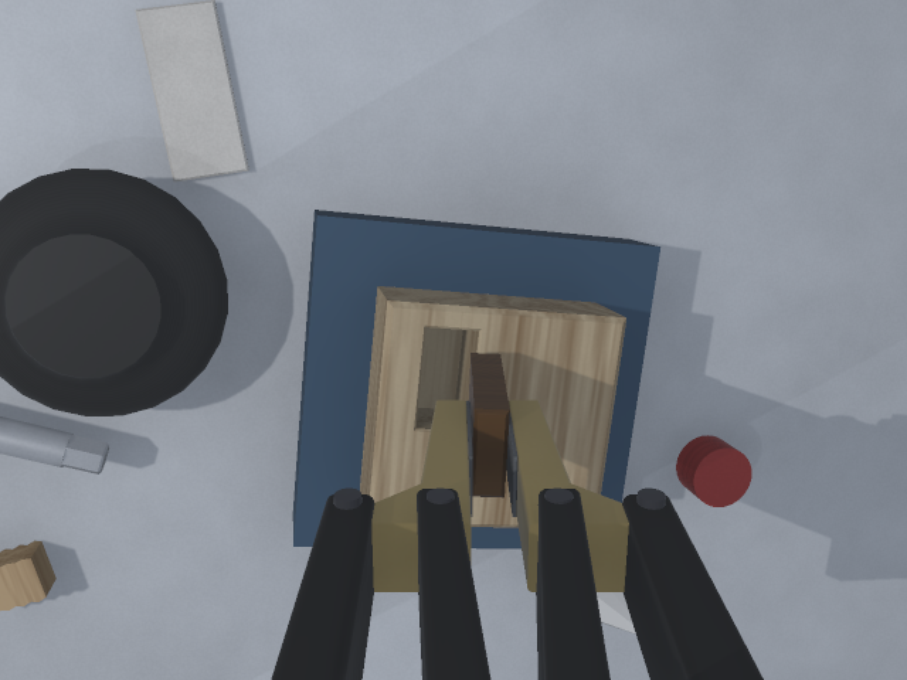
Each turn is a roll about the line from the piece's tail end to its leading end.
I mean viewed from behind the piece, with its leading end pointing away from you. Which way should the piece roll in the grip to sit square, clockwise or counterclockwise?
Counterclockwise
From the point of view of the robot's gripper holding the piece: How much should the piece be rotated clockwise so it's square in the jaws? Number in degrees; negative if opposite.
-2
